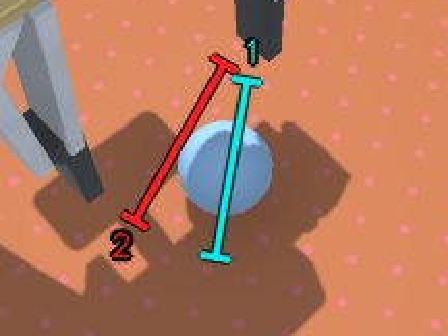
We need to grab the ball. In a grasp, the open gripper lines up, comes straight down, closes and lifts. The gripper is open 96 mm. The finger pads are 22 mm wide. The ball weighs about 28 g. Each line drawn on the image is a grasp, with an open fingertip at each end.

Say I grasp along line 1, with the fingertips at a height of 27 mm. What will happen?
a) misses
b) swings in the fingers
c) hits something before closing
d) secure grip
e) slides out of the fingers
d
